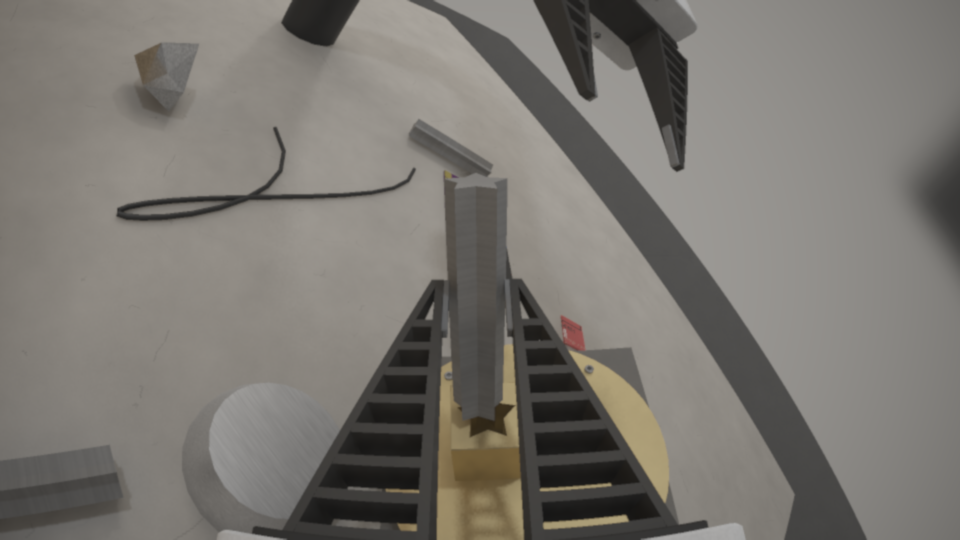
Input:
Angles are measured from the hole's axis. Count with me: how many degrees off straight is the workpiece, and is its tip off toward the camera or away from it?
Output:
17 degrees, toward the camera.

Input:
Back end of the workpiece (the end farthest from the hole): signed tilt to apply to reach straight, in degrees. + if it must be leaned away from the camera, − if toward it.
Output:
-17°

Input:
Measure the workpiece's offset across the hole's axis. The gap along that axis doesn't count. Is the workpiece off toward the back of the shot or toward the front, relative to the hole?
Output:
Toward the back

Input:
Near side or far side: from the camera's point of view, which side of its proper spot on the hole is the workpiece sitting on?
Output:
Far side

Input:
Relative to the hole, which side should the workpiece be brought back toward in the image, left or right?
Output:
Right
